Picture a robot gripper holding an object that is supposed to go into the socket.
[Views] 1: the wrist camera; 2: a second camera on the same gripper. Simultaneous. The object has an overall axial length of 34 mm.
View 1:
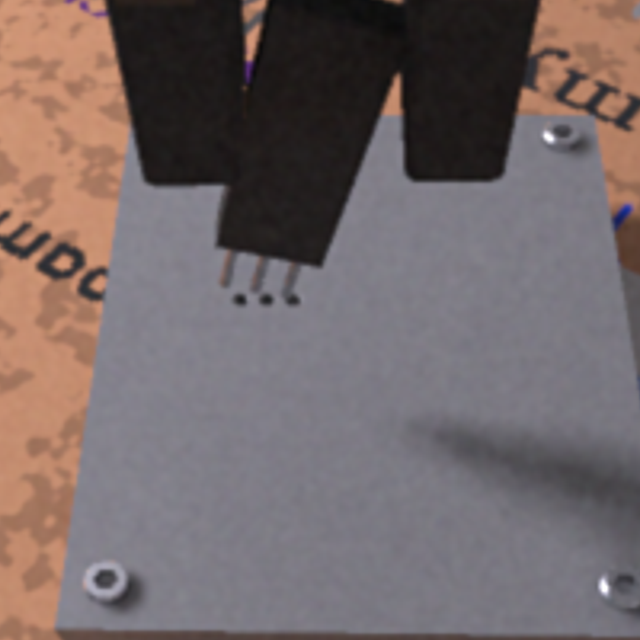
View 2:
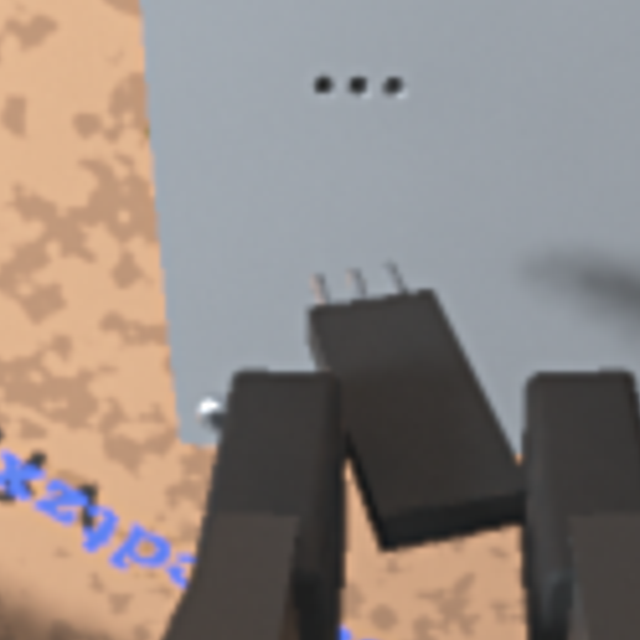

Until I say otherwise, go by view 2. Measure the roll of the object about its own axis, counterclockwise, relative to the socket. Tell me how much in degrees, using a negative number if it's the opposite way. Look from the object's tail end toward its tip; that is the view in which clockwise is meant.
1

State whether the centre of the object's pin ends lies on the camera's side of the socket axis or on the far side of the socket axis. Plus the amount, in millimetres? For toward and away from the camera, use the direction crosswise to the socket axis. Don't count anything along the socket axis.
13 mm to the far side

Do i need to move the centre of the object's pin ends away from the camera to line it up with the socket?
No
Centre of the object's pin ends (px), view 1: x=255, y=288
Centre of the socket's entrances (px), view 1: x=267, y=299
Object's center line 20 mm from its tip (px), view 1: x=299, y=143
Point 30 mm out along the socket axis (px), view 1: x=251, y=91
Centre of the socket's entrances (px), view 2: x=359, y=86
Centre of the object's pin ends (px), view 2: x=352, y=273
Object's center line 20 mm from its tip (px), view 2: x=407, y=406
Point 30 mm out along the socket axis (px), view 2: x=340, y=243
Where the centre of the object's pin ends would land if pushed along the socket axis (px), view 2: x=360, y=195
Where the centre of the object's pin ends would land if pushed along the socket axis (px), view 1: x=263, y=374

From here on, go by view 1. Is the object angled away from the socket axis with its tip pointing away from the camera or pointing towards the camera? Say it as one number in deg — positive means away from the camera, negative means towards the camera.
3
